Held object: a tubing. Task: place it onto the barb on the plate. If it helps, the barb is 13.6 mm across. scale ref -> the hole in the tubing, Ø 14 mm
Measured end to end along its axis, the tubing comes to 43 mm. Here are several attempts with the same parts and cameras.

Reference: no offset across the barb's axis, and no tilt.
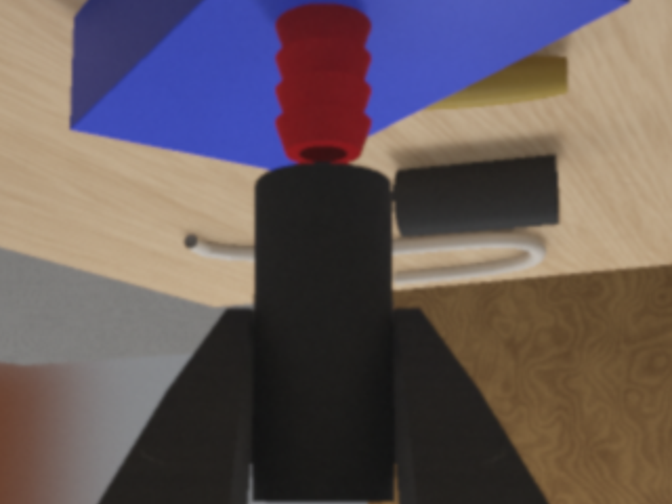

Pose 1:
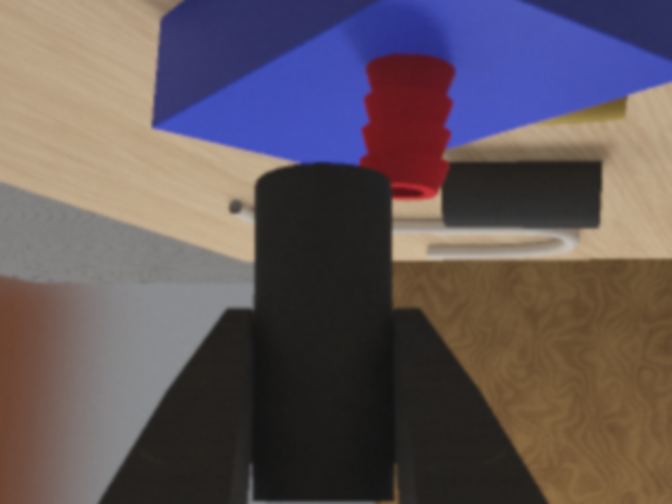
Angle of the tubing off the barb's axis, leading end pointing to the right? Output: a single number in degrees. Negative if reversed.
-4.3

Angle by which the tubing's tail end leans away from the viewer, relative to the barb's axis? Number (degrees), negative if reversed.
-3.8

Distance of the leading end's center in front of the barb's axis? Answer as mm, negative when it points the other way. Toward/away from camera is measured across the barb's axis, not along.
10.8
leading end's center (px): [323, 183]
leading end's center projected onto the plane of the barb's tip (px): [324, 169]
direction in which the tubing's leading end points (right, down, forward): [0.00, -0.99, 0.13]

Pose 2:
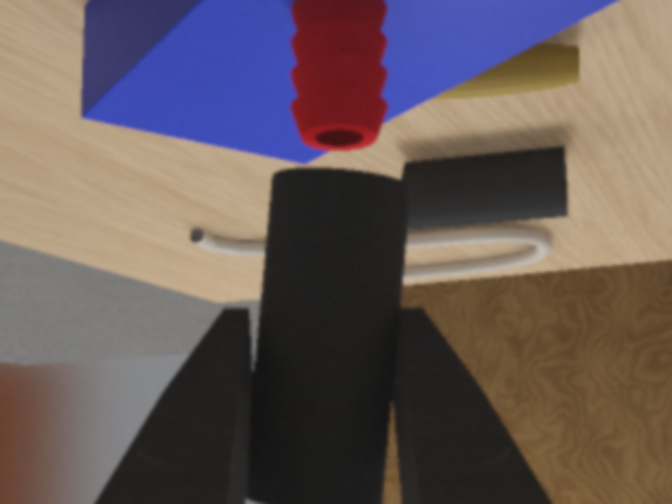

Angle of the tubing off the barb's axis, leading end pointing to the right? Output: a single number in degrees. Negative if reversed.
5.4

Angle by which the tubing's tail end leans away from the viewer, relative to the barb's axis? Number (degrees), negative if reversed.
7.6

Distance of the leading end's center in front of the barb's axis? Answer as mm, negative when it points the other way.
2.2
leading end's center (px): [341, 181]
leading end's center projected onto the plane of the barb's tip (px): [341, 132]
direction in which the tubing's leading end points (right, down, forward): [0.09, -1.00, -0.01]

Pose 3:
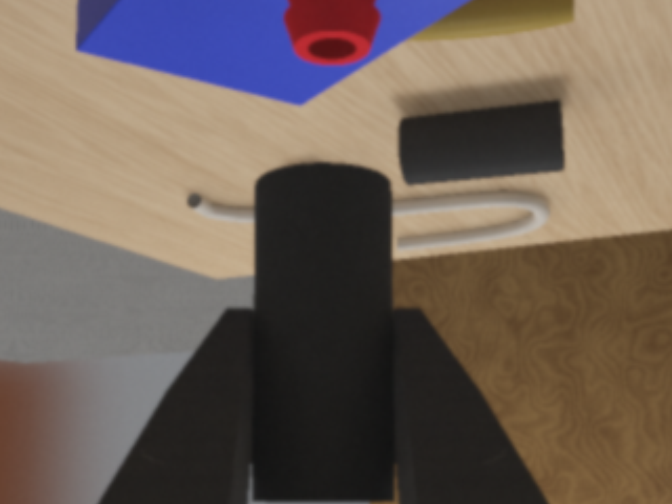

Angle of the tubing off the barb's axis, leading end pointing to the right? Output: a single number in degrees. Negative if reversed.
0.0

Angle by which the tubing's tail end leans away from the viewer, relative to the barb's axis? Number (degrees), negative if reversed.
0.0

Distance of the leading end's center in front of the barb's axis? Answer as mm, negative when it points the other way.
-2.1
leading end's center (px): [323, 183]
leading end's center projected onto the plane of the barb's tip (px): [323, 55]
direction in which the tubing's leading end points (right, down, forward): [0.00, -0.99, 0.13]

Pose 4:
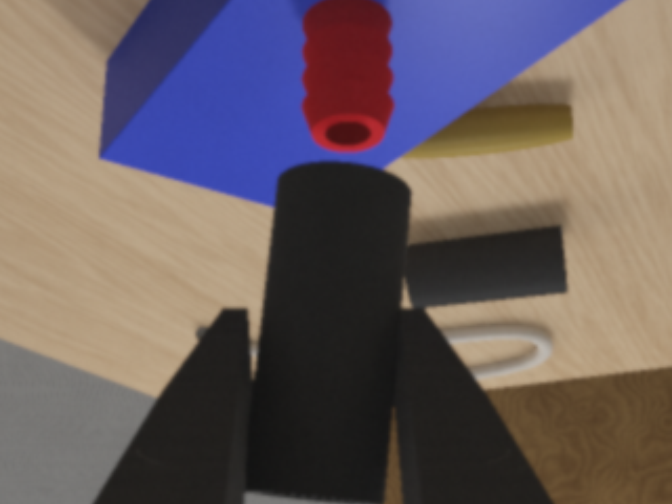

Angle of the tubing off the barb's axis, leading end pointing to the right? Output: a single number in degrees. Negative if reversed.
6.0

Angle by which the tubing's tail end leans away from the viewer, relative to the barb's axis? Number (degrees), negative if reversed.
6.7

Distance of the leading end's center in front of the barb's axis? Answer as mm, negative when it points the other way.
2.0
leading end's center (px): [344, 187]
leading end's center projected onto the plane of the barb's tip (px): [344, 126]
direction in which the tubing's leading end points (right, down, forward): [0.10, -0.98, 0.19]

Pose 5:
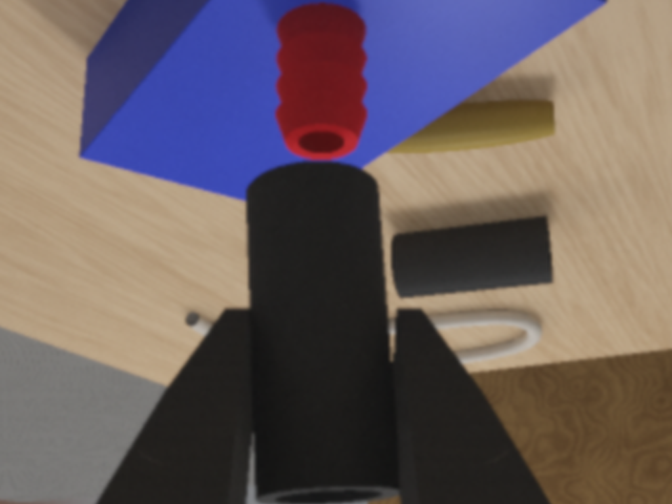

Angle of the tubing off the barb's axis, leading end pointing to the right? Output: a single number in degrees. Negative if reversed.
-3.0

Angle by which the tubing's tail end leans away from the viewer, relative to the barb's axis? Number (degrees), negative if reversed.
0.1

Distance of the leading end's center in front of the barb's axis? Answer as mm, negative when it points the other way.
1.1
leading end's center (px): [312, 190]
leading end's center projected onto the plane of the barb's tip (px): [312, 138]
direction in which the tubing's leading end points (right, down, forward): [-0.05, -0.96, 0.27]

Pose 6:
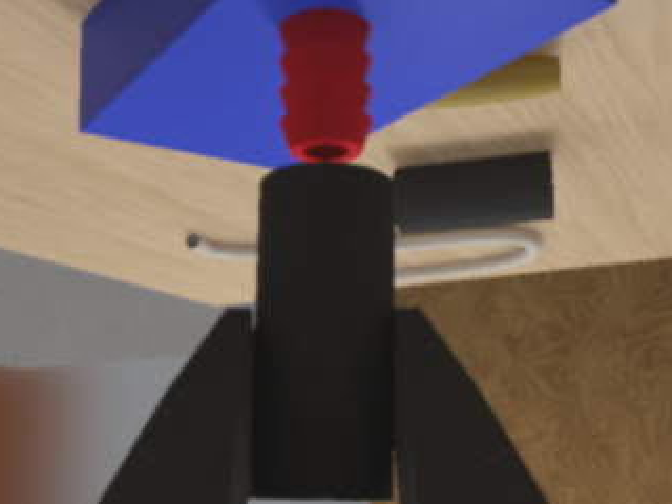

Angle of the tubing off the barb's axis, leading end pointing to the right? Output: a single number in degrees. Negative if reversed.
1.8

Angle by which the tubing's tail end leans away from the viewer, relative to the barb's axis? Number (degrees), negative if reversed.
-2.6

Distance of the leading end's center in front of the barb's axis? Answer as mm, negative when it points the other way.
4.5
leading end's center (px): [327, 185]
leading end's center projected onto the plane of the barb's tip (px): [326, 141]
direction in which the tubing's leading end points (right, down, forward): [0.02, -0.98, 0.17]
